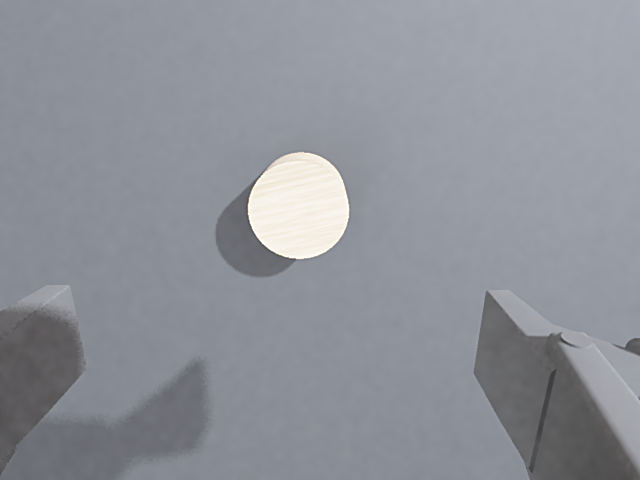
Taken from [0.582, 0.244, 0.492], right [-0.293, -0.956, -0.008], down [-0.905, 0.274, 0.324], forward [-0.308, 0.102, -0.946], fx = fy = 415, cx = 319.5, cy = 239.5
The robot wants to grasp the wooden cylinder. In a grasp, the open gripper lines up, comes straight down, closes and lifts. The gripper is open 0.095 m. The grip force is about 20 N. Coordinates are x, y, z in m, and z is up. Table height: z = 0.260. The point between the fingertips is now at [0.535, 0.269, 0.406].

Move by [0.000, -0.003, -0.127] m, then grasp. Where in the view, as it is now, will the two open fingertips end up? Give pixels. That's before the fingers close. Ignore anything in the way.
[218, 199] and [399, 201]

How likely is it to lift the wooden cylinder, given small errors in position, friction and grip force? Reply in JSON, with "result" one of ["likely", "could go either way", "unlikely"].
{"result": "likely"}

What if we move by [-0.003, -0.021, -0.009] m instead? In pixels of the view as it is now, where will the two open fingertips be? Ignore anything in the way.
[180, 298] and [552, 303]

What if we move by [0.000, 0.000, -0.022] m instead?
[122, 287] and [451, 291]

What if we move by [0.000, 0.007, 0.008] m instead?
[30, 355] and [460, 360]
